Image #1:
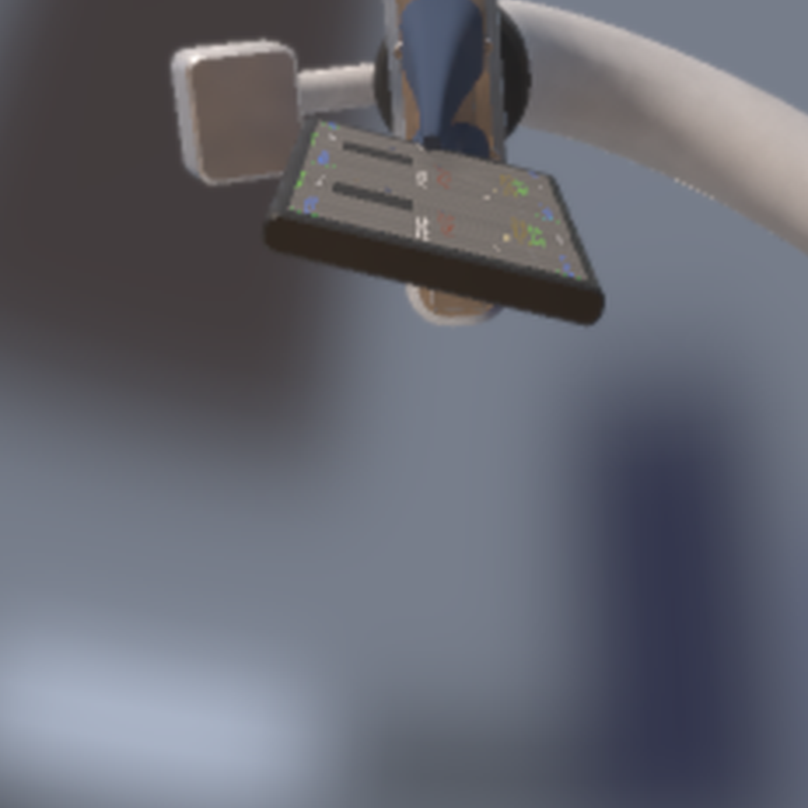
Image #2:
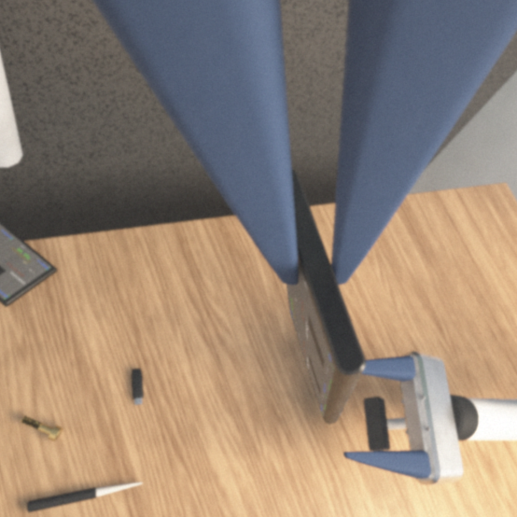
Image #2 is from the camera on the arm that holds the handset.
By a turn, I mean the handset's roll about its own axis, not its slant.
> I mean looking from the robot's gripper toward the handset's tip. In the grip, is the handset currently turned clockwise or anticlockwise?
Anticlockwise
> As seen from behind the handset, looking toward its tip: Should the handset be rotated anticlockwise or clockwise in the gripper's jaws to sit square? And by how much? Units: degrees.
Clockwise, 18°
